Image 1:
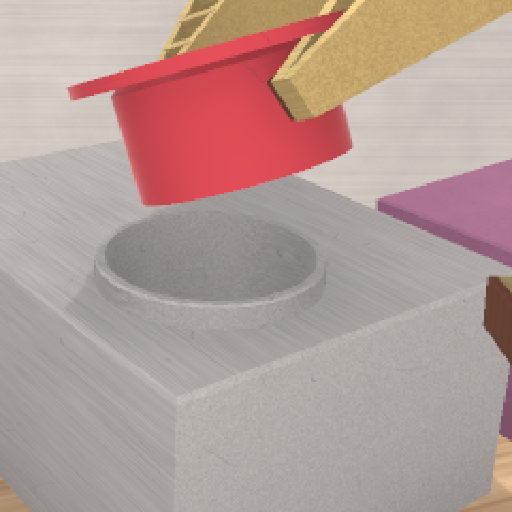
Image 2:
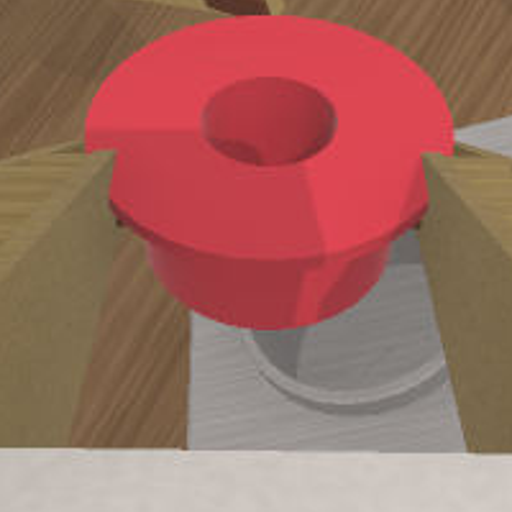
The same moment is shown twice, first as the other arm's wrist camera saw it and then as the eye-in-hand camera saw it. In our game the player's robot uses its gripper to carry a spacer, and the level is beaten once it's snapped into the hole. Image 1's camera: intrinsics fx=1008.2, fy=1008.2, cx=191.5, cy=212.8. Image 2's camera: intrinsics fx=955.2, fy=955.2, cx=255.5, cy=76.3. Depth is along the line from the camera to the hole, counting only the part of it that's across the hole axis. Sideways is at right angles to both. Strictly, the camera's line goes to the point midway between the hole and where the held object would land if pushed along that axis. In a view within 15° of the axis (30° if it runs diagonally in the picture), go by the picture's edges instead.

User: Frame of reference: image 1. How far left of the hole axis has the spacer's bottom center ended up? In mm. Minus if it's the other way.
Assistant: -5

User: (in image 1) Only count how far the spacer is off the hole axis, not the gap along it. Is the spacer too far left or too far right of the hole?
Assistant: right

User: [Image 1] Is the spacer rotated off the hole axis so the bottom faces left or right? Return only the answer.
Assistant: right

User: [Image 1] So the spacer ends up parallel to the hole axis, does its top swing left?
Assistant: no

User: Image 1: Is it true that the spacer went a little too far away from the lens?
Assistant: No

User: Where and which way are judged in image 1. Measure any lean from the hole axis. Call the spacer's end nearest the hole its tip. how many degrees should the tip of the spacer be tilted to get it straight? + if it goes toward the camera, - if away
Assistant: -13°

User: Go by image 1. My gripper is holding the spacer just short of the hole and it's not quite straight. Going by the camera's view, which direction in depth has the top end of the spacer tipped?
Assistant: Away from the camera
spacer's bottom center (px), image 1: (246, 173)
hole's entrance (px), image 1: (210, 252)
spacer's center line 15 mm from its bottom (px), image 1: (219, 74)
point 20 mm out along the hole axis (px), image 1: (214, 132)
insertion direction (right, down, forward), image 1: [-0.02, 0.93, 0.37]
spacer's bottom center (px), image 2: (268, 228)
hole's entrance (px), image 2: (356, 276)
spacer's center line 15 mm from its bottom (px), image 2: (268, 144)
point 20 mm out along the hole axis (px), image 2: (312, 193)
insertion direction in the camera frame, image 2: [0.35, 0.67, 0.66]
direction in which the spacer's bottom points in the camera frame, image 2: [0.00, 0.78, 0.62]
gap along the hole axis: 16 mm
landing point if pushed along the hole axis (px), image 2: (305, 290)
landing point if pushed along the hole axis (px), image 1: (242, 269)

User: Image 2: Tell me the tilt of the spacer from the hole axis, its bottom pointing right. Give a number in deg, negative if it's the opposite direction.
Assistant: -21
